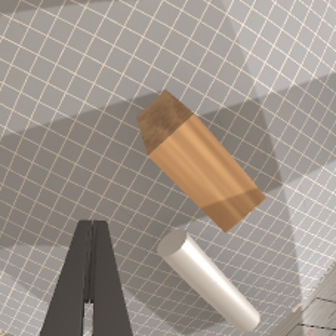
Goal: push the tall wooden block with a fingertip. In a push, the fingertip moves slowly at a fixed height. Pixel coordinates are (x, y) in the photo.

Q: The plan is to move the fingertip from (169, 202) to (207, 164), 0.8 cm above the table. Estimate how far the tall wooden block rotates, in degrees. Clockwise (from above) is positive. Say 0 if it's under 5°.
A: -21
